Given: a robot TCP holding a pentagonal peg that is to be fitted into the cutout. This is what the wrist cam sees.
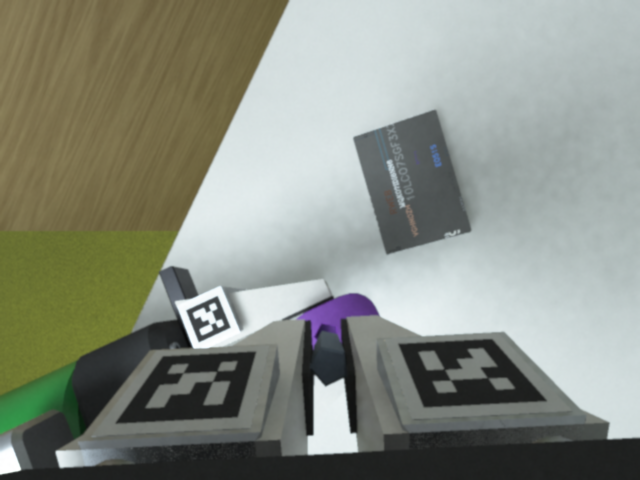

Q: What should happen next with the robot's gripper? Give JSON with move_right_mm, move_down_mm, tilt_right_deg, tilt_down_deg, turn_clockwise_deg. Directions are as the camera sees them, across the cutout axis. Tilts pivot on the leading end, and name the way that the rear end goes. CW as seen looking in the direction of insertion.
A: {"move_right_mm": -0.1, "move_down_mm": -0.2, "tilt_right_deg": 0, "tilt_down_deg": 0, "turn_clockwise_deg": 0}
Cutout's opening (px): [326, 335]
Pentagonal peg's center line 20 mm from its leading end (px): [328, 353]
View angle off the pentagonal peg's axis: 6.2°
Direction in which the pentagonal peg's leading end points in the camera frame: [0.01, 0.15, 0.99]
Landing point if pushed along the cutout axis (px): [327, 335]
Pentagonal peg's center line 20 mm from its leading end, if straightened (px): [328, 353]
